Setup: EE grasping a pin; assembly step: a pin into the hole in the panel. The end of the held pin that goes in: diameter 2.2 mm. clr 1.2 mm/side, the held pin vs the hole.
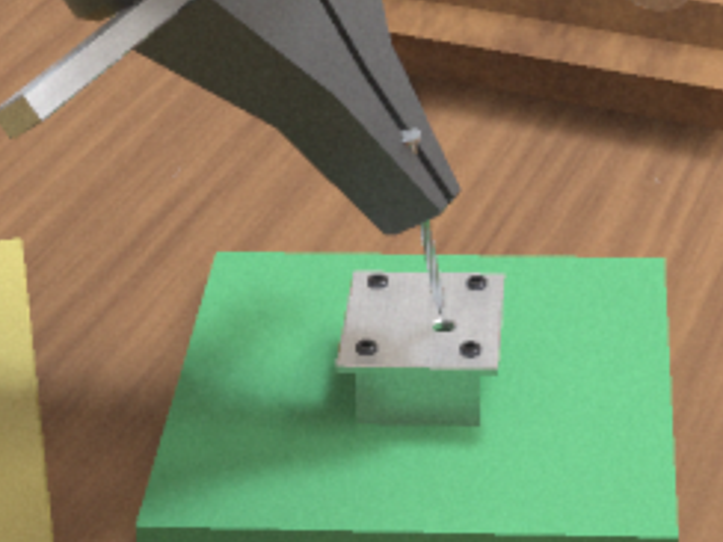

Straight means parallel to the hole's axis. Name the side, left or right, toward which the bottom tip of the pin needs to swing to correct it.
left
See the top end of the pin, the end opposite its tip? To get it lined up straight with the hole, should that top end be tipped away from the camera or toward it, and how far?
Away from the camera, 5 degrees.
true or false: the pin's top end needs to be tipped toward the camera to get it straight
false
